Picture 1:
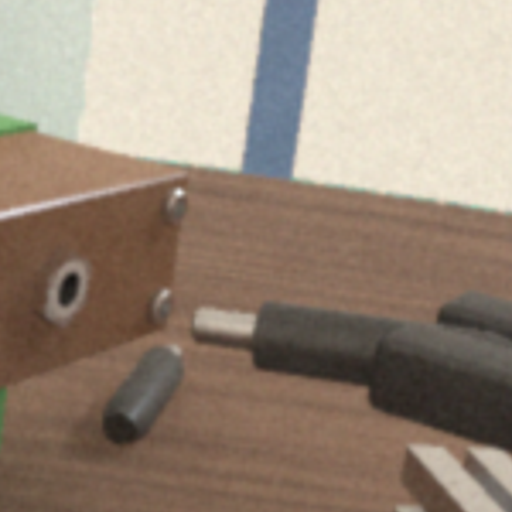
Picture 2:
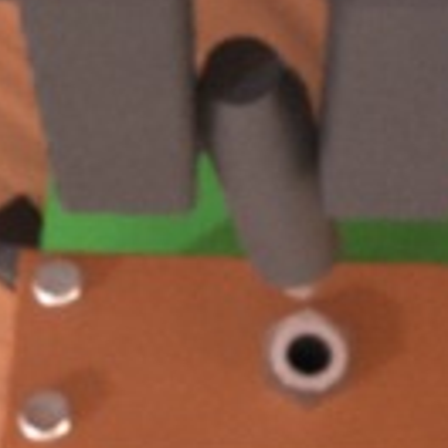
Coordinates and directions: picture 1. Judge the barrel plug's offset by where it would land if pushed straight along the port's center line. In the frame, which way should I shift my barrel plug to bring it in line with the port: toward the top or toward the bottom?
bottom

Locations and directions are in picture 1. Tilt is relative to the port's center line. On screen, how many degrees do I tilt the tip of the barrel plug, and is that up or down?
9°, up

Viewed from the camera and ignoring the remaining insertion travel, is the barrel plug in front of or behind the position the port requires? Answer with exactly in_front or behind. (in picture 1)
behind

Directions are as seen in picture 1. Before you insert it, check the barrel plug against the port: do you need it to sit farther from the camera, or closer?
Closer

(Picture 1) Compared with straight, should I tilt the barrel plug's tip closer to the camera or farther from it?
Farther from the camera.

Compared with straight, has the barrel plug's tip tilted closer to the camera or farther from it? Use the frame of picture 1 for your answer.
Closer to the camera.

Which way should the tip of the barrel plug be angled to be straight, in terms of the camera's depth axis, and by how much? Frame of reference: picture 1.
Away from the camera, 7°
